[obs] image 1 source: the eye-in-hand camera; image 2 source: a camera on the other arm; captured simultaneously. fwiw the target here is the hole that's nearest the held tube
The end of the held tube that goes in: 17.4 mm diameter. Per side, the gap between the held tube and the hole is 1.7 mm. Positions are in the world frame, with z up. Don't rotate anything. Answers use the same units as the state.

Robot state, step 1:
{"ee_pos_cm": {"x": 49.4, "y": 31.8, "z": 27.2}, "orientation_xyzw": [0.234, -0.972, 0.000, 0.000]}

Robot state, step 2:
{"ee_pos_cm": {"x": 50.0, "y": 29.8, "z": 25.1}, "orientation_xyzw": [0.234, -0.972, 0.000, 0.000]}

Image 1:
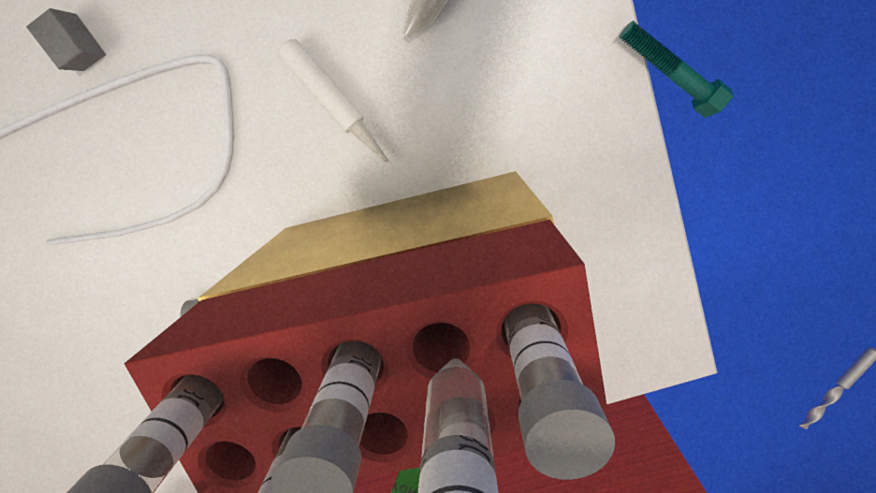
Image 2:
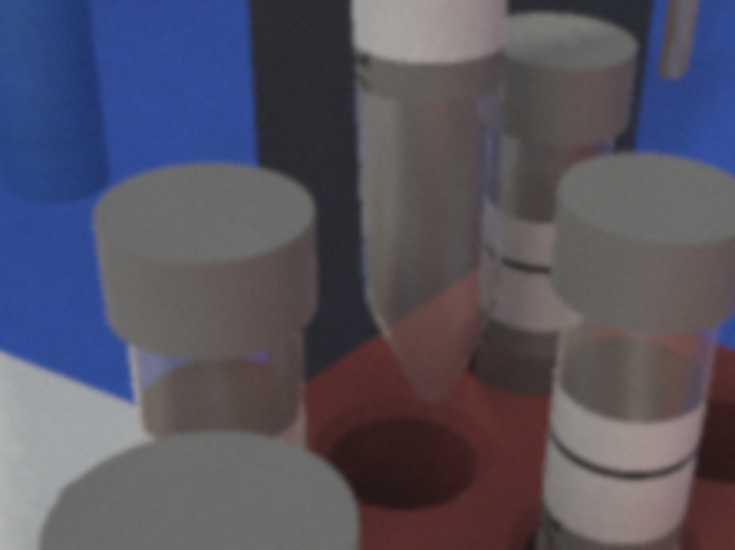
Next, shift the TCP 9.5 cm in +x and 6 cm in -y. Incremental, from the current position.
{"x": 9.5, "y": -6.0, "z": 0.0}

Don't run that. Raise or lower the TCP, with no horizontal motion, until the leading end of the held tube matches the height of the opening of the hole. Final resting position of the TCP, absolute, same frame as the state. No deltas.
{"x": 50.0, "y": 29.8, "z": 24.3}
